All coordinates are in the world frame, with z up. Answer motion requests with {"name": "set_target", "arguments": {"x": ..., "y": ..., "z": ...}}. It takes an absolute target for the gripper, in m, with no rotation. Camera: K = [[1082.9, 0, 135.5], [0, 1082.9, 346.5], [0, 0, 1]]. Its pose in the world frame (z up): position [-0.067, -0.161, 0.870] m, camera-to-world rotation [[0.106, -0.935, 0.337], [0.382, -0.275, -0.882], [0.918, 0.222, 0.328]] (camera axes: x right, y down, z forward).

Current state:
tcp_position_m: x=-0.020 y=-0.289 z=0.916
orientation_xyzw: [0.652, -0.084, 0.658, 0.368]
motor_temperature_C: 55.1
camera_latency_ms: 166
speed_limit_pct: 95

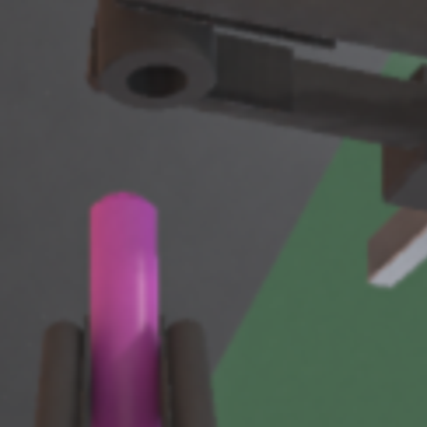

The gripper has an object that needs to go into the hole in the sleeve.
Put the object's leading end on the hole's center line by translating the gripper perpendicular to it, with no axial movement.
{"name": "set_target", "arguments": {"x": -0.019, "y": -0.289, "z": 0.922}}
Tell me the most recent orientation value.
[0.652, -0.084, 0.658, 0.368]
